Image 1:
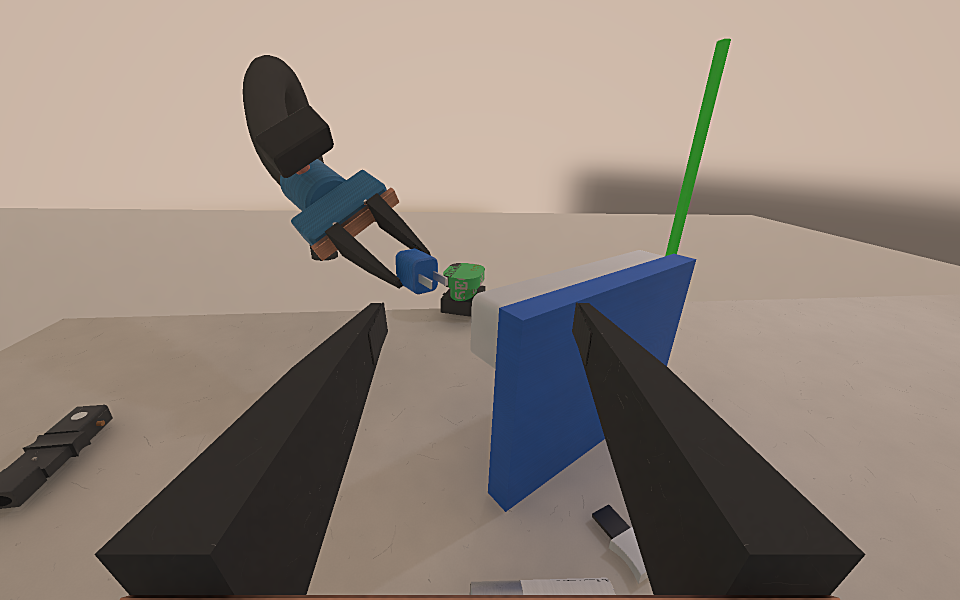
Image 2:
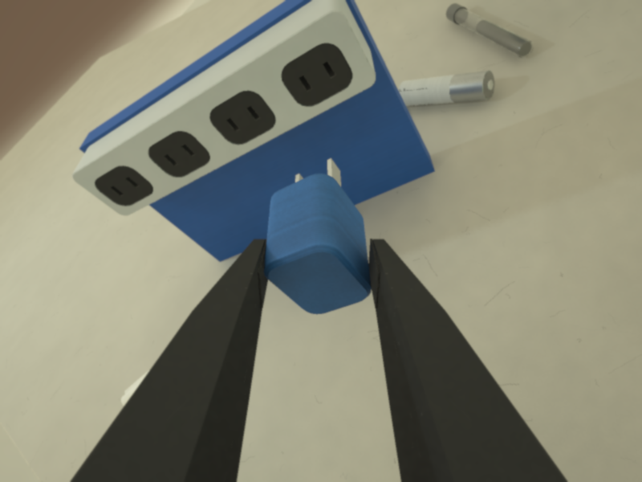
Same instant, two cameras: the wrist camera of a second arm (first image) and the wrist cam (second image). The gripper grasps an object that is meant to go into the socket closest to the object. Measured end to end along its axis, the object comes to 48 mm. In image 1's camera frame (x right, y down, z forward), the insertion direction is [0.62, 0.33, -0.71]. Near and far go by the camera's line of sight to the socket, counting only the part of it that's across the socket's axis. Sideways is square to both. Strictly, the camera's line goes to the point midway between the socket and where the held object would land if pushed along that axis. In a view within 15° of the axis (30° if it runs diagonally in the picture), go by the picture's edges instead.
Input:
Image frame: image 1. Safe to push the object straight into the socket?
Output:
Yes. It's lined up and straight, so slide it straight in.

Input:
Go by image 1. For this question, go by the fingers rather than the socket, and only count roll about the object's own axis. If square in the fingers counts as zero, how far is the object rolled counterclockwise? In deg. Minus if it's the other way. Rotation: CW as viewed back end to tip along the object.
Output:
+31

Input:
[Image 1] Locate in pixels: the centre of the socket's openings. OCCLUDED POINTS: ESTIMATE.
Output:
[501, 318]

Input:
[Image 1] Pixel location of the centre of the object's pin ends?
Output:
[439, 283]

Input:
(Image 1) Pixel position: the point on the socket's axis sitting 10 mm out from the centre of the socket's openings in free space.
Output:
[490, 312]

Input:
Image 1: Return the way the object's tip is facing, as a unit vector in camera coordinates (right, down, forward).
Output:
[0.62, 0.33, -0.71]

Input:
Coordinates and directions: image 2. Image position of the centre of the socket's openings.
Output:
[316, 76]

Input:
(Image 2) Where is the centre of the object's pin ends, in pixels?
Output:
[317, 172]

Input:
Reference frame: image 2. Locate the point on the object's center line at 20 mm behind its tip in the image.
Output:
[318, 213]

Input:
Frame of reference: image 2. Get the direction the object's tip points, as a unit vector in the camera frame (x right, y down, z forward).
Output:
[-0.01, -0.74, 0.67]

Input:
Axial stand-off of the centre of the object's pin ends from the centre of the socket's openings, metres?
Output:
0.0687 m

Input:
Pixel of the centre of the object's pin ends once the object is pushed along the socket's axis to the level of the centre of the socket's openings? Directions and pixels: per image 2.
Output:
[316, 75]

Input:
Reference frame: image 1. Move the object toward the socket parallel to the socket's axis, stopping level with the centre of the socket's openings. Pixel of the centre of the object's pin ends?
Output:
[501, 318]

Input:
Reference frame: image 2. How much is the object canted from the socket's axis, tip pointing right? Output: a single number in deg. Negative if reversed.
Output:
0
